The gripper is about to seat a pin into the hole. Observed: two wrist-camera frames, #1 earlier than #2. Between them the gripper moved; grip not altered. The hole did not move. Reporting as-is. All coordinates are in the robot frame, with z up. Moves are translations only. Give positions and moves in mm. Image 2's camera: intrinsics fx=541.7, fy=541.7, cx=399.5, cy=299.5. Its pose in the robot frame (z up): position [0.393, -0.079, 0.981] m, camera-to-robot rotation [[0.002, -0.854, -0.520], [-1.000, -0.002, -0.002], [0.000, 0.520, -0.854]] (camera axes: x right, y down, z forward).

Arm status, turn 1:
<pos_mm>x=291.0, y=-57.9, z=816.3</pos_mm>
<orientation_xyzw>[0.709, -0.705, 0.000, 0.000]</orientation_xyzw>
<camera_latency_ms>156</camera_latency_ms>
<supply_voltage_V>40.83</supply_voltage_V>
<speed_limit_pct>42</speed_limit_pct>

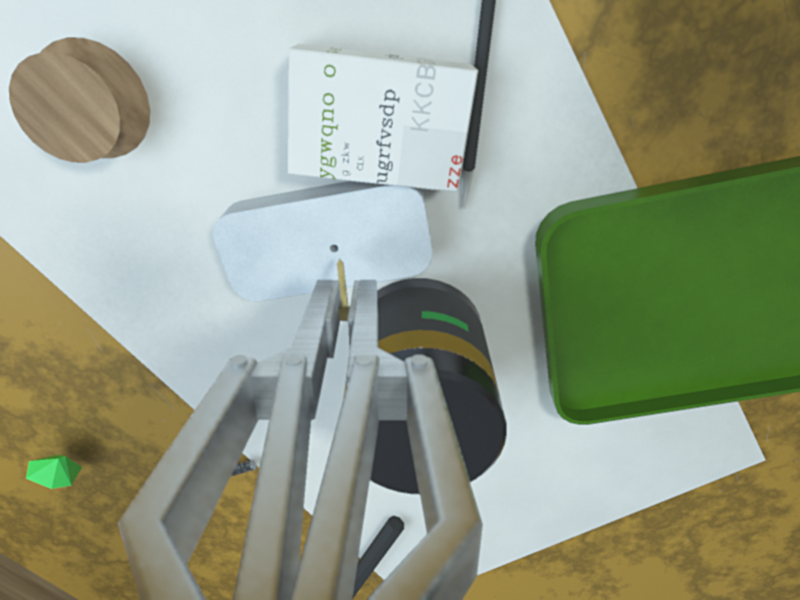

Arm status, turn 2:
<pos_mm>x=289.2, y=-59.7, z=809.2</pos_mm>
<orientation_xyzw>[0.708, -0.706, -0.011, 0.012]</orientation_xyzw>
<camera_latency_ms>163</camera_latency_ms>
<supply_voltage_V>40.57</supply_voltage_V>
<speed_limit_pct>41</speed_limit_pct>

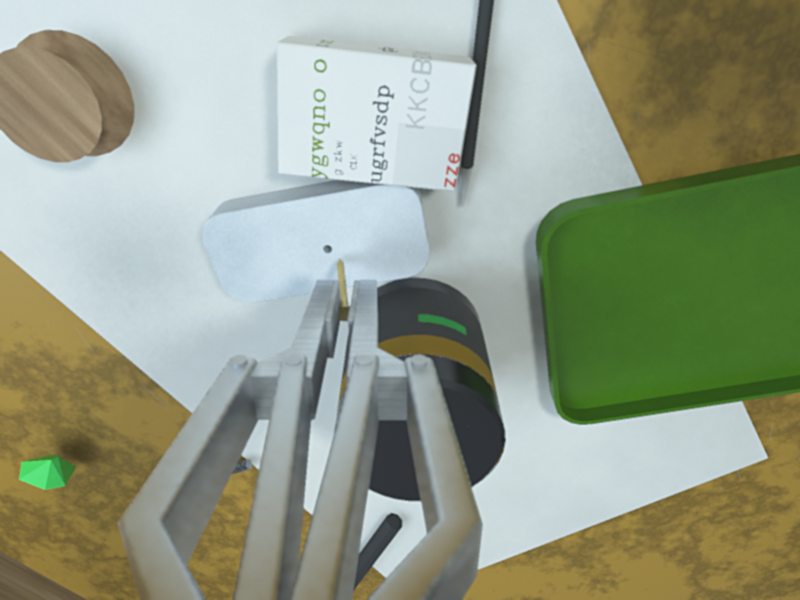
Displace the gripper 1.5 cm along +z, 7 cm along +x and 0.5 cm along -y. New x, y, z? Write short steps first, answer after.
Now at x=289.2, y=-59.7, z=809.2
Move by x=70.0, y=-5.0, z=15.0
x: 289.2 + 70.0 = 359.2
y: -59.7 - 5.0 = -64.7
z: 809.2 + 15.0 = 824.2
Answer: x=359.2, y=-64.7, z=824.2
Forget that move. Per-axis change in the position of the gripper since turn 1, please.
x=-1.8, y=-1.8, z=-7.1
